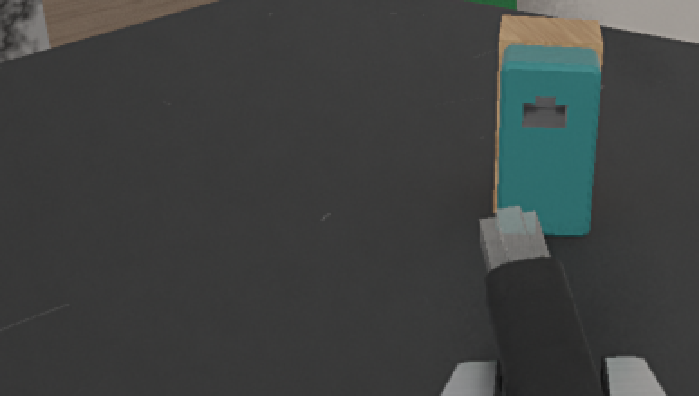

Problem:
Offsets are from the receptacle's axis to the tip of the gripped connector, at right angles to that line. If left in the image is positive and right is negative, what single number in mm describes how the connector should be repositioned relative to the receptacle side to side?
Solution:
-8 mm
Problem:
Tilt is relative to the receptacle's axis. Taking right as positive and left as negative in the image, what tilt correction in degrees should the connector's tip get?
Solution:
13.7°
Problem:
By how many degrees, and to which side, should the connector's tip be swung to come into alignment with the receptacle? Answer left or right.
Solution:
13.7 degrees, right
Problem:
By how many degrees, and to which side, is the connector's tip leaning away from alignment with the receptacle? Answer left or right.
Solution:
13.7 degrees, left
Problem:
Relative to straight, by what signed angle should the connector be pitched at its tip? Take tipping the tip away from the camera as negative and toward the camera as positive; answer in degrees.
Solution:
-16.8°
